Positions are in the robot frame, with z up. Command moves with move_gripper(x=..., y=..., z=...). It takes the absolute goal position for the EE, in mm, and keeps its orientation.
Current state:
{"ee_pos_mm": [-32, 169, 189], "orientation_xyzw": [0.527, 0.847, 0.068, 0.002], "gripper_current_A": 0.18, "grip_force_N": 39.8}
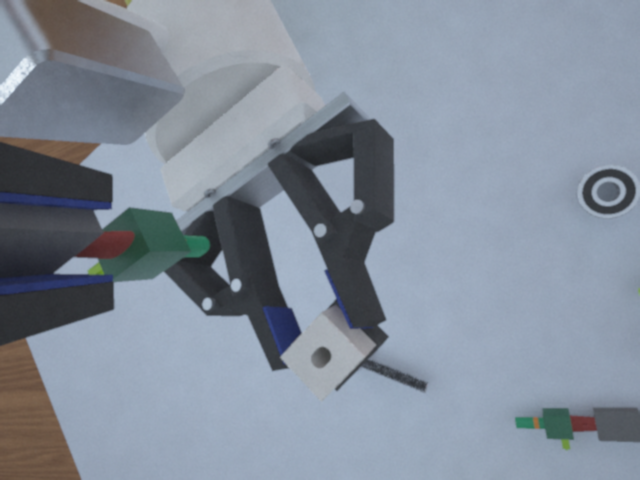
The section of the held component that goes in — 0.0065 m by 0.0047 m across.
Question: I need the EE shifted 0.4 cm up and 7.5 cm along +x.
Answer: move_gripper(x=43, y=169, z=193)
